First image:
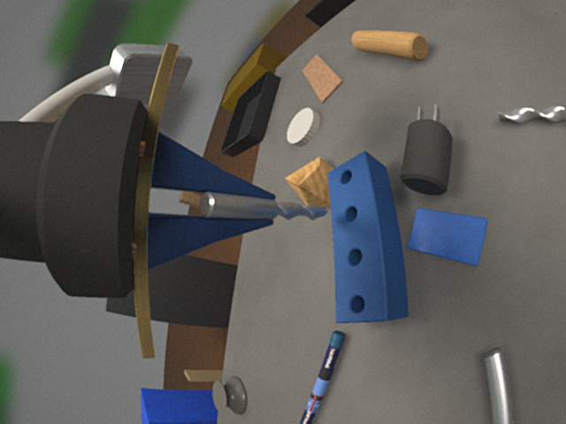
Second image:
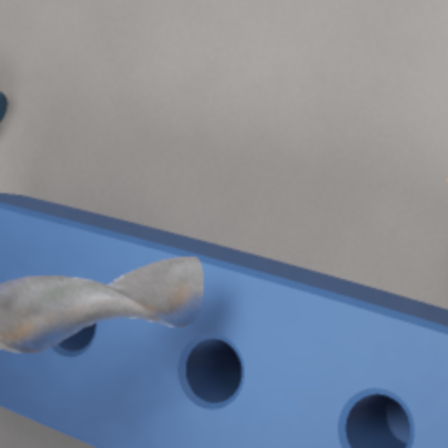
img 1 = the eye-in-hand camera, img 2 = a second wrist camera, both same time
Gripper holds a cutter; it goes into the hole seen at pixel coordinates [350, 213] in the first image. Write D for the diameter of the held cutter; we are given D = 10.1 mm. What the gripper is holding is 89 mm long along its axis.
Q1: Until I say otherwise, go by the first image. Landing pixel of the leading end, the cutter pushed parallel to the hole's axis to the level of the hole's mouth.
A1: (334, 218)

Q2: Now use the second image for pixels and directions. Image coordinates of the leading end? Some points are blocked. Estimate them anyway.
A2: (193, 290)

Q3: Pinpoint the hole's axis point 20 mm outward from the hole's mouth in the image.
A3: (147, 380)

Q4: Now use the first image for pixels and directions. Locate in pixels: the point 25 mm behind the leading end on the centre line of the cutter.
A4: (299, 211)

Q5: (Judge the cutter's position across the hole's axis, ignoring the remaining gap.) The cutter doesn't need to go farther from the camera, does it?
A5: No, it doesn't.

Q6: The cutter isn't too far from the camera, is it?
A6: Yes, it is.

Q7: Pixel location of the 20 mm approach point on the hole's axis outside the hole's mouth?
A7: (330, 205)

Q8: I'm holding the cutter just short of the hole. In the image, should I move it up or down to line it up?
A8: up

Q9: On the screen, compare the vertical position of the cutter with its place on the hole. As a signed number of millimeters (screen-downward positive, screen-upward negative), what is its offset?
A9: +7 mm

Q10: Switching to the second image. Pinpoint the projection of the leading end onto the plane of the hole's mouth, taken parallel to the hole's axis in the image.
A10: (234, 290)

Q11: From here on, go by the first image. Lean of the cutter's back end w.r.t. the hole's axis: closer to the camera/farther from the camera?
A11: Closer

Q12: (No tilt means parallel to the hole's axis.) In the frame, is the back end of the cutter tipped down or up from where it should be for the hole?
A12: down

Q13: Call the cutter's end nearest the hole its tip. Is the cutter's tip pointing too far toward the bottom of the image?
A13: No

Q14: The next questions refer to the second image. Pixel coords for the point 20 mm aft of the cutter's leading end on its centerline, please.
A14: (83, 306)

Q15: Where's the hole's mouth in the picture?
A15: (210, 371)

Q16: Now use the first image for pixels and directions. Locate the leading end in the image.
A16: (321, 213)
